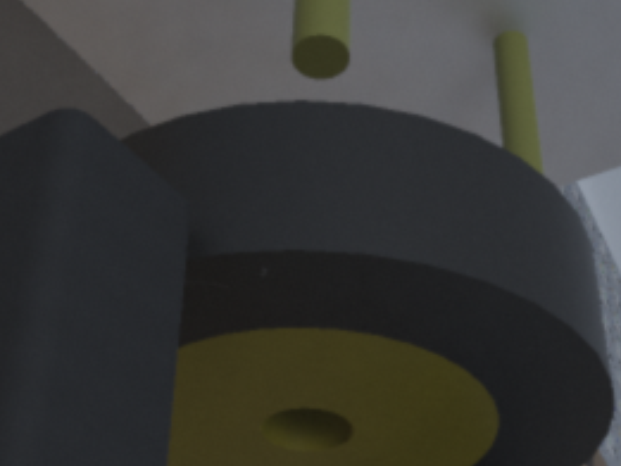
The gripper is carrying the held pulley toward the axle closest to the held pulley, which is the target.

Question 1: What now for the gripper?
It's lined up and straight, so guide it straight on.

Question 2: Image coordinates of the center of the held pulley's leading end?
[311, 291]

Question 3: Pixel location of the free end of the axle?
[320, 57]

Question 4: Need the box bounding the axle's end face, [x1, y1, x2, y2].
[291, 35, 349, 79]

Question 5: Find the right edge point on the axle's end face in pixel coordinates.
[350, 58]

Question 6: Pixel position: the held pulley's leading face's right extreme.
[585, 299]

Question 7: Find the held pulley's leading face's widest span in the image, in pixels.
562 px

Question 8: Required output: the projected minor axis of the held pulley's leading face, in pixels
327 px

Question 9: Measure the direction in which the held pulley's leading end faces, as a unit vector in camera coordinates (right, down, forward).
[0.02, -0.84, 0.54]

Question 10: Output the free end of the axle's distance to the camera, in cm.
9.4 cm

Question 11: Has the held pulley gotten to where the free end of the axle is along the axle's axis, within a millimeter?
no

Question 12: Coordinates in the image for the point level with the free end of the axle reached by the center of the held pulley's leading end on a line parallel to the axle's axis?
[318, 57]

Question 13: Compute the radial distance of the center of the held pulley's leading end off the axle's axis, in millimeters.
0.2 mm
